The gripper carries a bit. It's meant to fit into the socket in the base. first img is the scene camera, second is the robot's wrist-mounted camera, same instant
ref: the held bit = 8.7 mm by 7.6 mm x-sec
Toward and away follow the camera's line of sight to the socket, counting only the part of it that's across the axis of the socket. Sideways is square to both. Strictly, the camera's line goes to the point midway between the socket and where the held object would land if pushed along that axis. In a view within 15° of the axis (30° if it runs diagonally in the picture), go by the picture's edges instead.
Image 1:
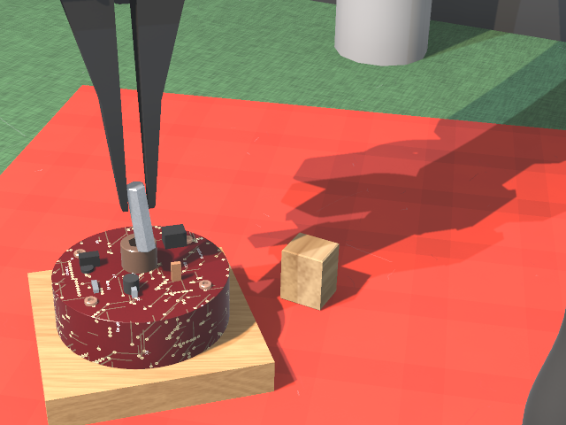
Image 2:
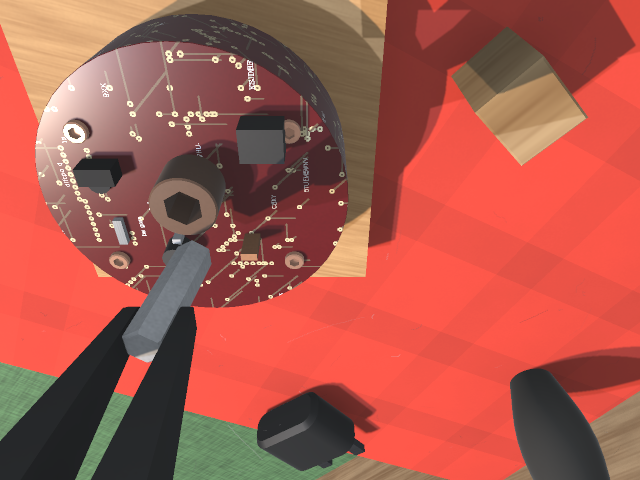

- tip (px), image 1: [146, 248]
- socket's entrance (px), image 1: [138, 241]
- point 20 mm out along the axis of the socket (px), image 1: [136, 202]
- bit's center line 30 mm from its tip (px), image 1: [134, 185]
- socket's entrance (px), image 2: [183, 208]
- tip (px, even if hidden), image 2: [195, 254]
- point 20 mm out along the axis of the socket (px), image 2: [159, 265]
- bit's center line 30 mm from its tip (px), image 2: [143, 347]
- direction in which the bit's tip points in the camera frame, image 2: [0.11, -0.56, 0.82]
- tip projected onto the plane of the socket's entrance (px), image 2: [198, 246]
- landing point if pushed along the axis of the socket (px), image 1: [146, 254]

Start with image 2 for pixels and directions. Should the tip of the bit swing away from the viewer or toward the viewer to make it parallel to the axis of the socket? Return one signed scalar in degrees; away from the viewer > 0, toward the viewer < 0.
-1

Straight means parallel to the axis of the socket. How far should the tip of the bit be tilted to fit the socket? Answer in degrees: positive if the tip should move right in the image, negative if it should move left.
-7°

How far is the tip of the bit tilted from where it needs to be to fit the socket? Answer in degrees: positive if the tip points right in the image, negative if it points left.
+7°

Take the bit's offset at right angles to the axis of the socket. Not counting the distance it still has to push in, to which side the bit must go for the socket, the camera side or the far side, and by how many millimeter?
To the camera side, 9 mm.

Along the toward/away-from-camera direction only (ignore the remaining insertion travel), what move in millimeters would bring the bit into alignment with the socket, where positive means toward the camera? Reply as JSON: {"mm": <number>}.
{"mm": 9}

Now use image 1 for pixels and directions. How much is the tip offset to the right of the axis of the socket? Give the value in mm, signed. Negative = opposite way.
3

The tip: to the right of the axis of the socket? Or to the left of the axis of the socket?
right

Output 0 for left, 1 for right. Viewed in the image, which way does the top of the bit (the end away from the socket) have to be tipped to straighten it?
1

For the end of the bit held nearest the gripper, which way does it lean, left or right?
left
